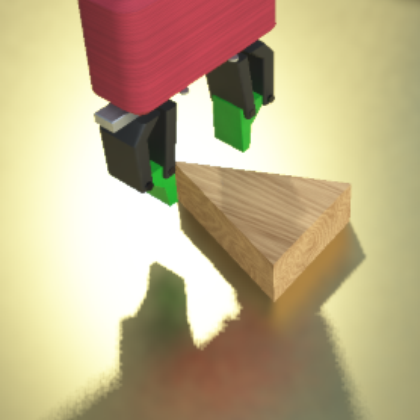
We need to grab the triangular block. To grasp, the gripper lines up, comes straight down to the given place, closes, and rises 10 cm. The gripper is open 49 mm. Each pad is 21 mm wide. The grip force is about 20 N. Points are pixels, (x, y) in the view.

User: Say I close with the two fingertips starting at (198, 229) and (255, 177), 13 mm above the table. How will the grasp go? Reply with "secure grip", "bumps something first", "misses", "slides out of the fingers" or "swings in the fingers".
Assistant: secure grip
